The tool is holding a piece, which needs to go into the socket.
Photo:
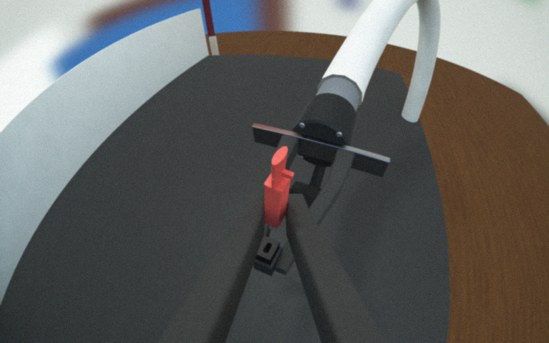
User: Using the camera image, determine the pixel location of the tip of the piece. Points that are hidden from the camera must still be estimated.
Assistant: (274, 224)
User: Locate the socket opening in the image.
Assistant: (267, 247)
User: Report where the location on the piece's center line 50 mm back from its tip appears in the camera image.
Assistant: (279, 155)
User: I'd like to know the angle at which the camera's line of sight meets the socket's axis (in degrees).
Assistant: 28 degrees
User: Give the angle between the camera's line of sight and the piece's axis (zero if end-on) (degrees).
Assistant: 28 degrees
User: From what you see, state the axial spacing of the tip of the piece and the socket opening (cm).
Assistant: 2.47 cm
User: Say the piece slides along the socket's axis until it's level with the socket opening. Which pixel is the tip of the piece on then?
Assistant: (274, 247)
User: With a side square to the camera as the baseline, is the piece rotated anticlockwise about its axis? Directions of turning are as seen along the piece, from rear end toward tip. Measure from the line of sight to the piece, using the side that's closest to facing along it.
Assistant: No
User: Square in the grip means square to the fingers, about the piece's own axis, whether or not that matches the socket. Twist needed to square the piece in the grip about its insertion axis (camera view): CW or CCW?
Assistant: CCW
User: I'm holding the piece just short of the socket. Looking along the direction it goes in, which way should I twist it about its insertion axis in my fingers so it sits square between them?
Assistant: Counterclockwise
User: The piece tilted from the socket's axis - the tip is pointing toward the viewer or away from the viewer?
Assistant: Away
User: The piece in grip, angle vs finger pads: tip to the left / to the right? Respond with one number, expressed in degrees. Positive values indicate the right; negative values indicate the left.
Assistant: -2
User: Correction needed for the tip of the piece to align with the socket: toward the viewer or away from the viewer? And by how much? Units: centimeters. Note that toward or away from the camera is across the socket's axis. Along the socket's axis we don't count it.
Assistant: Toward, 0.04 cm
